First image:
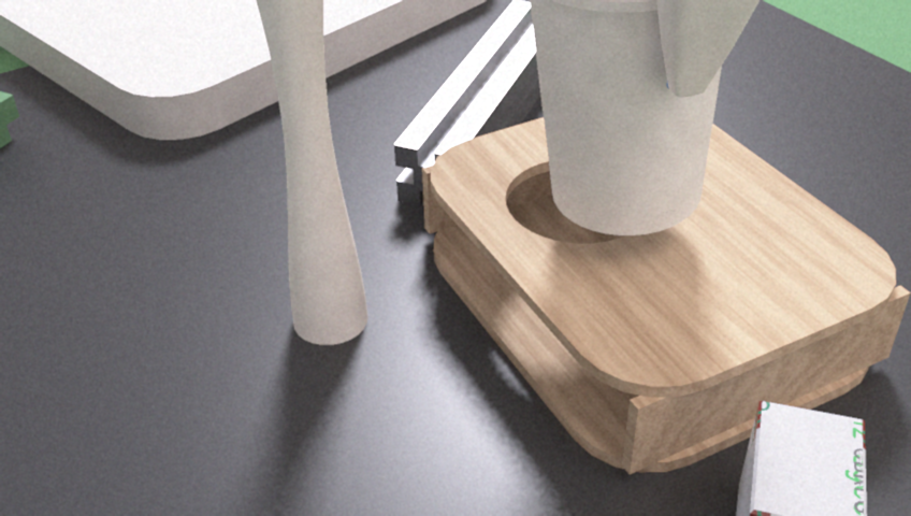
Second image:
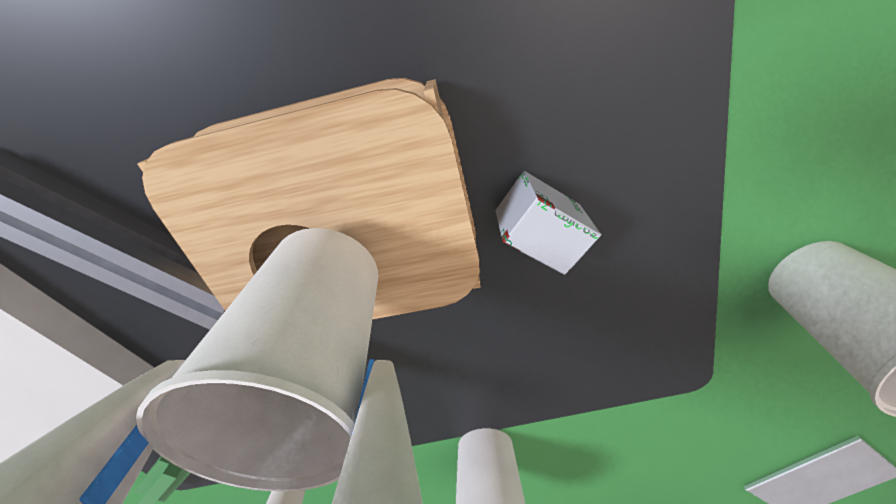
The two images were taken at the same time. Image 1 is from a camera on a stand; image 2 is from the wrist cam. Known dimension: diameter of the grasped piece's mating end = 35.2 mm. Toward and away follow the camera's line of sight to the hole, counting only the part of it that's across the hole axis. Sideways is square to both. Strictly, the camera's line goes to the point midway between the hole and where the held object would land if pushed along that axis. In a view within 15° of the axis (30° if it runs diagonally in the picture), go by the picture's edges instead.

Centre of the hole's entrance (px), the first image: (578, 198)
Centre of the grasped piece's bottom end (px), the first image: (626, 189)
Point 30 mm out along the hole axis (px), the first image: (585, 95)
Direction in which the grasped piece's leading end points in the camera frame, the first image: [0.09, 0.77, 0.63]
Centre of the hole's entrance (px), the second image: (299, 268)
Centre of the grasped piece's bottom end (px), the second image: (326, 271)
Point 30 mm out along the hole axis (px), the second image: (267, 322)
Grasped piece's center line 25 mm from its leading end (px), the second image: (303, 325)
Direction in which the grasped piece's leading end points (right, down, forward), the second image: [0.00, -0.58, 0.81]
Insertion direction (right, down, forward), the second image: [0.00, -0.52, 0.85]
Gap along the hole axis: 11 mm
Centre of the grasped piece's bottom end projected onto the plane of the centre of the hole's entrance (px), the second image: (335, 254)
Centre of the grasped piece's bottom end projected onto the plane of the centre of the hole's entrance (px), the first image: (622, 227)

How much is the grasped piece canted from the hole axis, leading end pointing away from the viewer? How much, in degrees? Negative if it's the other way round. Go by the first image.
1

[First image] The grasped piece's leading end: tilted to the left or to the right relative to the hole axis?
Right

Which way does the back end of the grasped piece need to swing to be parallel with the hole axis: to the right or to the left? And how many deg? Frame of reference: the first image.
4 degrees right

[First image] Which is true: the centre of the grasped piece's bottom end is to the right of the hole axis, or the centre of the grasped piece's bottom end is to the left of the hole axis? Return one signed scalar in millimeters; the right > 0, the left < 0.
12

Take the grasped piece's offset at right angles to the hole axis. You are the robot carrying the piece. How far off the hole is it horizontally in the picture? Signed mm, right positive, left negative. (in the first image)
+12 mm

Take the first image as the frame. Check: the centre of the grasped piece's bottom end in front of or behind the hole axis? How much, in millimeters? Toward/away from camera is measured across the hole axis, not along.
11 mm in front

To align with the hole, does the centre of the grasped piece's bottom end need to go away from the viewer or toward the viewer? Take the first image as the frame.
Away
